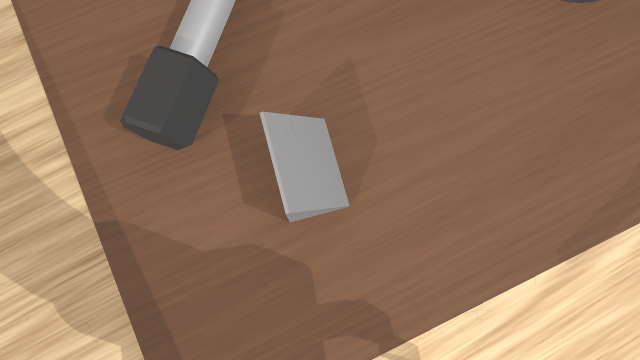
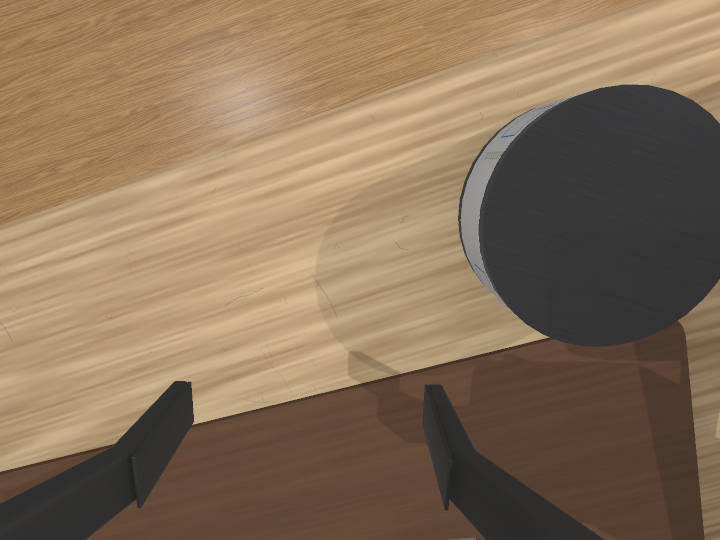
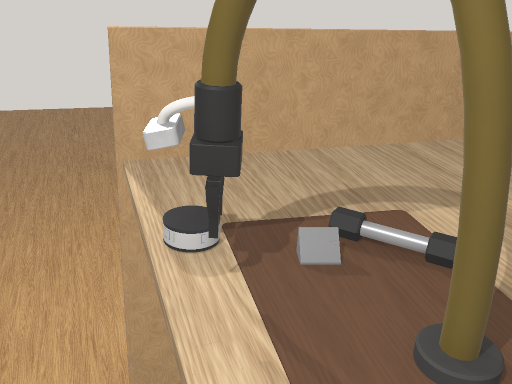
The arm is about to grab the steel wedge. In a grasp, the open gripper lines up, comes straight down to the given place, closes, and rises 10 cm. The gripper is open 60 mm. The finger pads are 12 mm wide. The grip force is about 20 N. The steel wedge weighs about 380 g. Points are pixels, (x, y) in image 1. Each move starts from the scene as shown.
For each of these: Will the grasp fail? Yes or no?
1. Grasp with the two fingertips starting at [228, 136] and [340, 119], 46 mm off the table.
Yes
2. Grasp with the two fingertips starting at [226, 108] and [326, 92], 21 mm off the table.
Yes
